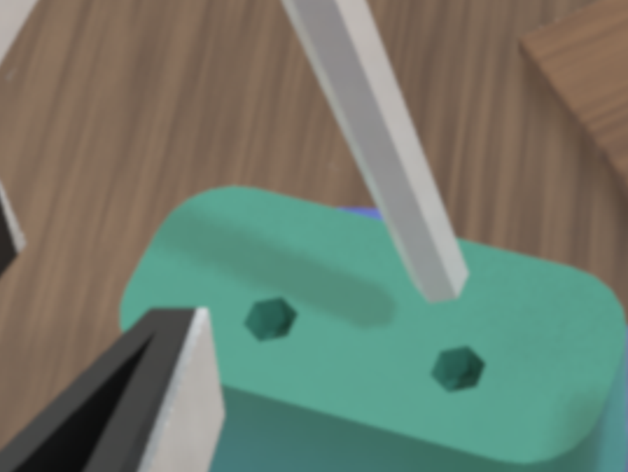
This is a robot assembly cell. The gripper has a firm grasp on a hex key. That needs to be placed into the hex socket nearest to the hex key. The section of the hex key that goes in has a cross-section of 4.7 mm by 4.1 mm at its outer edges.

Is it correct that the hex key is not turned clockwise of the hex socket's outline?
No
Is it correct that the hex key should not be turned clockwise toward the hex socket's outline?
Yes
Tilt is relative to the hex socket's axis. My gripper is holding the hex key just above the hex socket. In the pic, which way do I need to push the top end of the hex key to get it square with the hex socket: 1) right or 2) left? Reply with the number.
1
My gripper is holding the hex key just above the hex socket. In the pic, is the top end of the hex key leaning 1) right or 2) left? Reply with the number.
2
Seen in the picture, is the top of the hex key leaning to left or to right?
left
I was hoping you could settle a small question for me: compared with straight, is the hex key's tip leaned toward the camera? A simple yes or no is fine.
No
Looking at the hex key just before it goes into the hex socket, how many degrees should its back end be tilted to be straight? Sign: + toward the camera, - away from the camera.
-8°
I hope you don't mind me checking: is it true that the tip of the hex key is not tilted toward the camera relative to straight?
Yes
